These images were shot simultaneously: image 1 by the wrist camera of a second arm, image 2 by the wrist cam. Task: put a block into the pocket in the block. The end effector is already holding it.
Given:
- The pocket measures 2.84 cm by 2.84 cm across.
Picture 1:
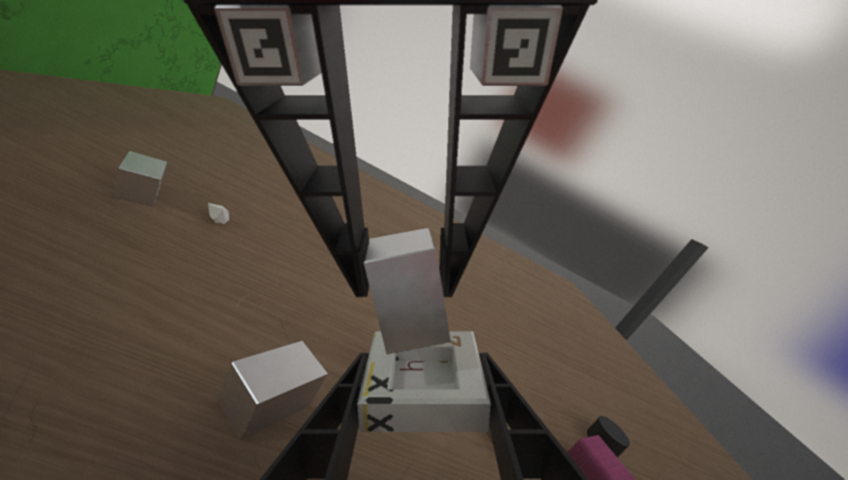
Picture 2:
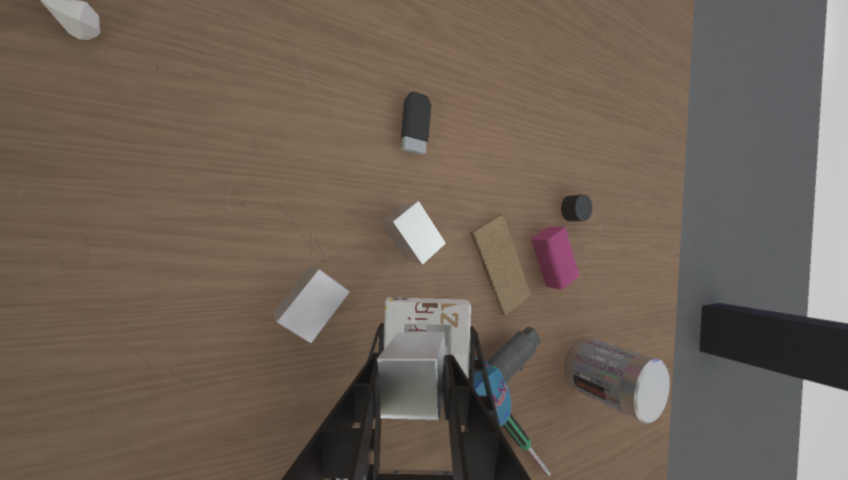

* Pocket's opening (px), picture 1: x=423, y=365
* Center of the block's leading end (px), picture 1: x=416, y=330
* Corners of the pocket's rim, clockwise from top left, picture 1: x=395, y=345, x=452, y=345, x=457, y=388, x=389, y=388
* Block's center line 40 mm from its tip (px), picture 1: x=400, y=247
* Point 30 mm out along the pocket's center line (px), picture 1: x=423, y=307
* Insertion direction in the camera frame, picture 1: [0.00, 0.94, 0.33]
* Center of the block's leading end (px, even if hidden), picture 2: x=422, y=355
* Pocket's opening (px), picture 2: x=426, y=348
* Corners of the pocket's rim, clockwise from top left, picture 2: x=404, y=324, x=450, y=325, x=448, y=371, x=402, y=370
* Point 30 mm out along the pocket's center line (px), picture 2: x=428, y=367
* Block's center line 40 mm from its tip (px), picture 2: x=408, y=387
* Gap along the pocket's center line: 17.4 mm
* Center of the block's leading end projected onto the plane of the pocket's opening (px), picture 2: x=421, y=345
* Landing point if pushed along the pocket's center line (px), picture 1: x=417, y=362
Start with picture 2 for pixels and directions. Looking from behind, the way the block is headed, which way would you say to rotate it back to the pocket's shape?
Clockwise.
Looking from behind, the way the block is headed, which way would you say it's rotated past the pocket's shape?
Counterclockwise.
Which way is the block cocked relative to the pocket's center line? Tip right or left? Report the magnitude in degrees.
Right, 9 degrees
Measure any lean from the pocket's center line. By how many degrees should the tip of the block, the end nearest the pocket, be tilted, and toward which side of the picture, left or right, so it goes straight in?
9° to the left
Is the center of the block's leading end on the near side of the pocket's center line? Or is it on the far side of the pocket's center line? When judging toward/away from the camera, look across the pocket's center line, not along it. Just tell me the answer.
Near side
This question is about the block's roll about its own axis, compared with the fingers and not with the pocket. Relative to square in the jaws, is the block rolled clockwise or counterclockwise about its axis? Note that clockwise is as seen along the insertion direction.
Counterclockwise
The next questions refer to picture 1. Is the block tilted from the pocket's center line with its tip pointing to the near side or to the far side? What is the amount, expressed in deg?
0 degrees
